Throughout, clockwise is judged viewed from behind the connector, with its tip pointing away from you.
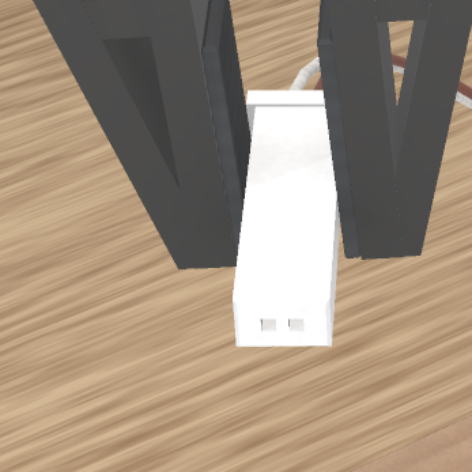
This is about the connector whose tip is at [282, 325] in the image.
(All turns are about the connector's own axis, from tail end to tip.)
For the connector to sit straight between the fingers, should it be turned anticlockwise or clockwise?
clockwise
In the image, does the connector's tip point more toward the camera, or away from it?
toward
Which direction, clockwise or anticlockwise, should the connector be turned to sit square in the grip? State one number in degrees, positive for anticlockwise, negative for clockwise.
-4
